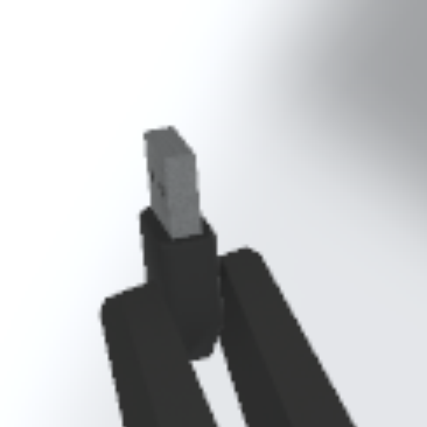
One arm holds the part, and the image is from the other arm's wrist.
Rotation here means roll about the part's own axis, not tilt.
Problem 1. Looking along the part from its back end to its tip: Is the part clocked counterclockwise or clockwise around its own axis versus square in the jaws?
counterclockwise
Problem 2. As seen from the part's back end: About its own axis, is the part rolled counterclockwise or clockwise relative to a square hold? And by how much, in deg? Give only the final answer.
counterclockwise, 18°
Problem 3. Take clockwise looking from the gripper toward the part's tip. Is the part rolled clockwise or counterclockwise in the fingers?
counterclockwise
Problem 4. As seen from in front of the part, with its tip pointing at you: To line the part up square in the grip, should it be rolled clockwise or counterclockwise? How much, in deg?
counterclockwise, 18°
